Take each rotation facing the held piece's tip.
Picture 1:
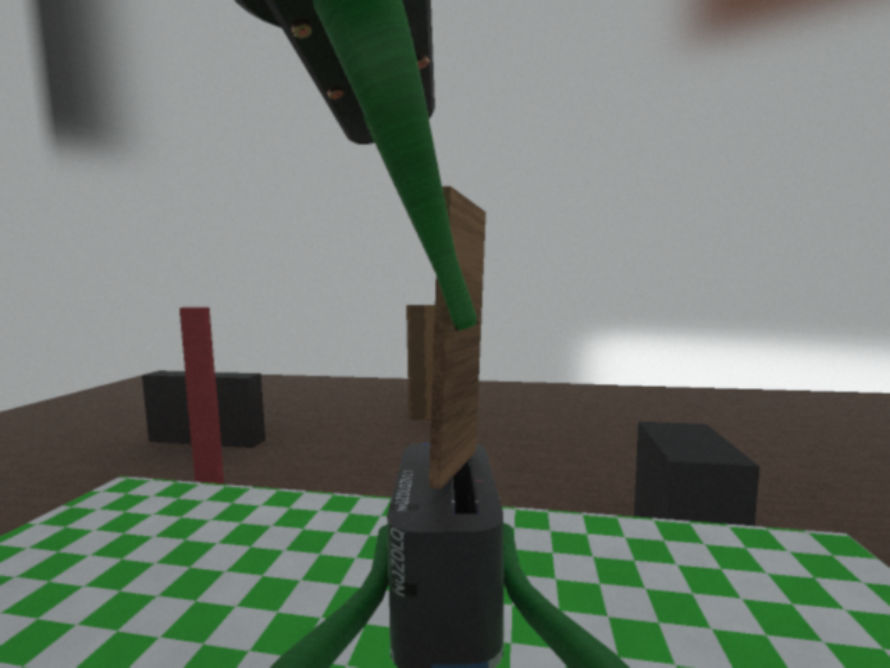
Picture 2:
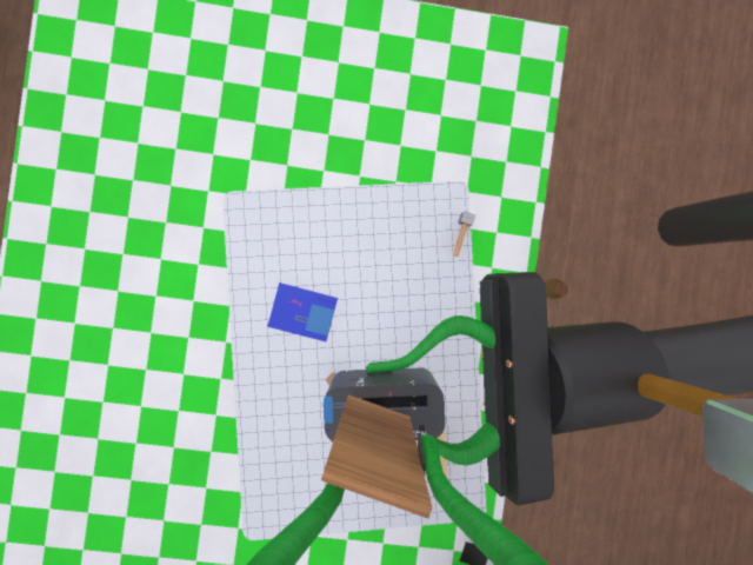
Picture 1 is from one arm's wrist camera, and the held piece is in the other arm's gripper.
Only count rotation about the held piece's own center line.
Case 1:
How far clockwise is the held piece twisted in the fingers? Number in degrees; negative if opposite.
-22
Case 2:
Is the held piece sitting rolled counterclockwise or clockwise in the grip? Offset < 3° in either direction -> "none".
Counterclockwise
